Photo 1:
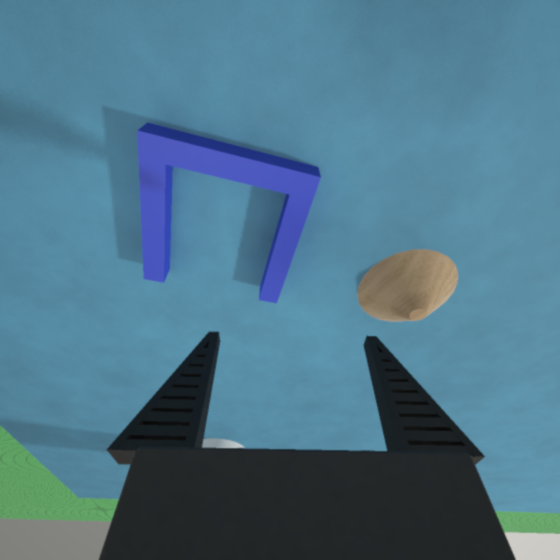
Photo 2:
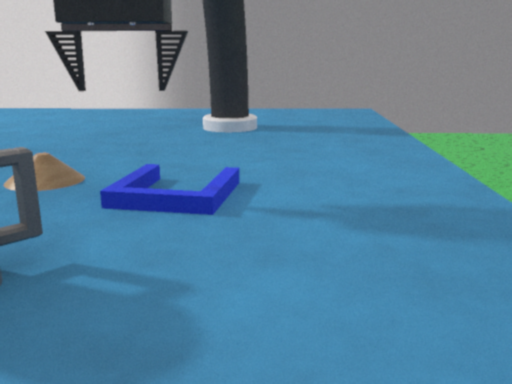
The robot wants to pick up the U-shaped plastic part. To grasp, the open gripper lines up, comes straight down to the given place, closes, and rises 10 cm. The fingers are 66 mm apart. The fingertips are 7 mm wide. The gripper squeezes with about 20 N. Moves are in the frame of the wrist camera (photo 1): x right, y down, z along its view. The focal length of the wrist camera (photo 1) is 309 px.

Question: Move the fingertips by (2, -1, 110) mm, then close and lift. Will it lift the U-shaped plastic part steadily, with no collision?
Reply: No.

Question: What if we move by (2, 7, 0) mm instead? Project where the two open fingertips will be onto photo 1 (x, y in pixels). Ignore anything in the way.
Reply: (223, 353) and (368, 356)

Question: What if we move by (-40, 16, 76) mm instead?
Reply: (183, 339) and (277, 342)

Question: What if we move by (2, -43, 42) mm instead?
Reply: (237, 250) and (348, 254)

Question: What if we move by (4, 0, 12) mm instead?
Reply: (232, 332) and (366, 335)

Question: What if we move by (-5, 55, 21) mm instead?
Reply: (218, 434) and (344, 436)

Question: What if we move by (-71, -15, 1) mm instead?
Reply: (64, 303) and (209, 307)

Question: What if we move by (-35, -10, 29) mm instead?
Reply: (166, 308) and (286, 311)

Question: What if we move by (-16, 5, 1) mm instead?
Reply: (185, 345) and (330, 349)
